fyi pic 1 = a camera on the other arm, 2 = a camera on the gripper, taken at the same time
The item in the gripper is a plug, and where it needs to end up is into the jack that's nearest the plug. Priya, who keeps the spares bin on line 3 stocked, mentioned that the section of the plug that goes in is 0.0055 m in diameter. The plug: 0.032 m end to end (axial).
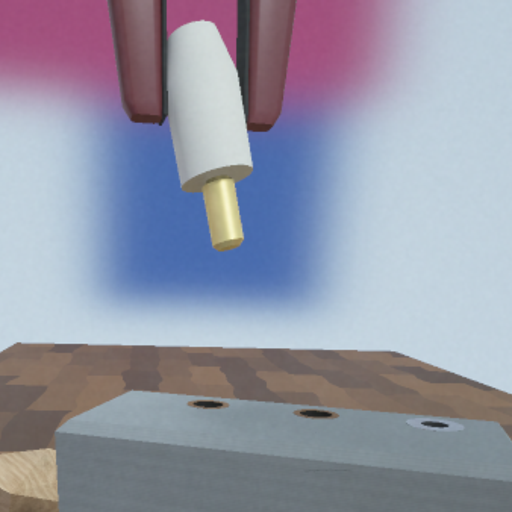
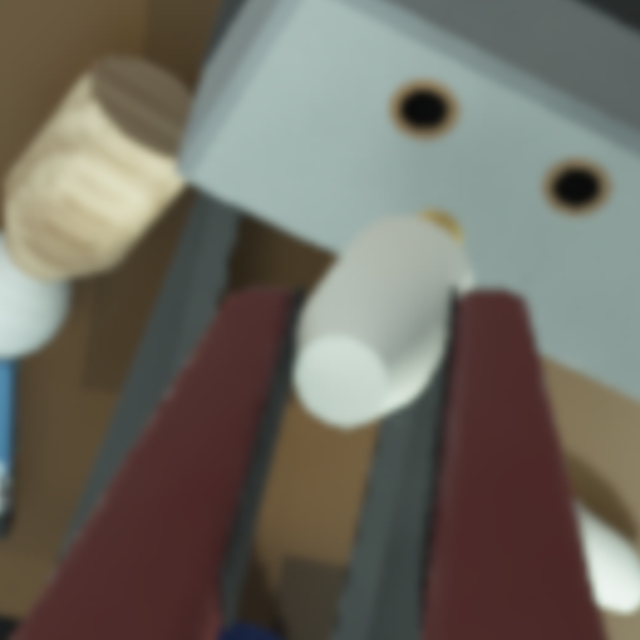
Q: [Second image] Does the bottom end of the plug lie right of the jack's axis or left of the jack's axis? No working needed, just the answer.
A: Right
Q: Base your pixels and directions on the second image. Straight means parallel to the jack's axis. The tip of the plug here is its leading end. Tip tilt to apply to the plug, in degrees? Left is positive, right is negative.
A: +12°
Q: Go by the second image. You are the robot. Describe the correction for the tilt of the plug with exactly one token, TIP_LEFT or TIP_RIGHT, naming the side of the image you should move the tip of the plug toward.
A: TIP_LEFT
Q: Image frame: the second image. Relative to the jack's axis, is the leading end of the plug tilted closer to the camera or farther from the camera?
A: Farther
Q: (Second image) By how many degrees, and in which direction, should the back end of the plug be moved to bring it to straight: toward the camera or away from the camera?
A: 11°, away from the camera
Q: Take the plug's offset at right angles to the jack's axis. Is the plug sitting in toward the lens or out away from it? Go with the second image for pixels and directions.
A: in
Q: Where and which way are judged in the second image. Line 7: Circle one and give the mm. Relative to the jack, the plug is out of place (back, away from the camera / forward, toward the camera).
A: Forward, toward the camera, 3 mm
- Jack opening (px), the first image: (208, 404)
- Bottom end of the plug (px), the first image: (229, 248)
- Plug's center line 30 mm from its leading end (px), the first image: (194, 51)
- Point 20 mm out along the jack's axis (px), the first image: (213, 289)
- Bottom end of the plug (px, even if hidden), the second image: (437, 232)
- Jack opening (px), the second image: (424, 109)
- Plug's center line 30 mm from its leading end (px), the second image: (349, 369)
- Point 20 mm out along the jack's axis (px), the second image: (411, 213)
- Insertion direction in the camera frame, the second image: [0.00, -0.43, 0.90]
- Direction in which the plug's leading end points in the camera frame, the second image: [0.19, -0.22, 0.96]
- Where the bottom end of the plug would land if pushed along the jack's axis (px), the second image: (451, 91)
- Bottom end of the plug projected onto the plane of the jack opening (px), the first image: (220, 401)
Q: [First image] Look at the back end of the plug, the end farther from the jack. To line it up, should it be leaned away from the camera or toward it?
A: Toward it
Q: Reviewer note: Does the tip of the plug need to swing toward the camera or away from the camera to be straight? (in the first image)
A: The tip needs to swing 8° away from the camera.
